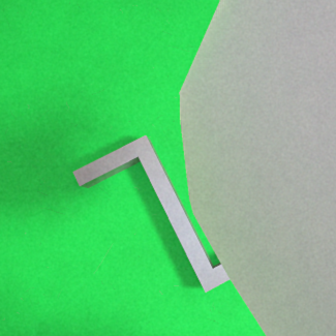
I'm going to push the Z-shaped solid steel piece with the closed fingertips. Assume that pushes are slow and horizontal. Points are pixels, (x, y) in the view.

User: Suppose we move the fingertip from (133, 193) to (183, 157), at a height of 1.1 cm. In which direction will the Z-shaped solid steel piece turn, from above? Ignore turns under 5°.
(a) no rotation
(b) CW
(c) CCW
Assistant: b
